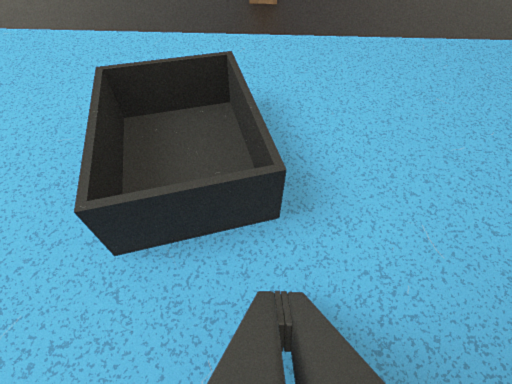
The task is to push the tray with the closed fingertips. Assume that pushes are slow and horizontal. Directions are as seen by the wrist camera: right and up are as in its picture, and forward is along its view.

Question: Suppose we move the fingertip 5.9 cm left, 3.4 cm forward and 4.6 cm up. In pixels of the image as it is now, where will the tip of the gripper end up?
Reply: [160, 187]

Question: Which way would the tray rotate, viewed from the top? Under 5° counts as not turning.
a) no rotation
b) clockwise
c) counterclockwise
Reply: b

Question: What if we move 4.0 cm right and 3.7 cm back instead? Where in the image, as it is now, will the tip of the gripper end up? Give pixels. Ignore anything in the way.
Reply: [447, 359]

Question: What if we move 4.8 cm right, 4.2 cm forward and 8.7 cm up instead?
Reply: [361, 111]
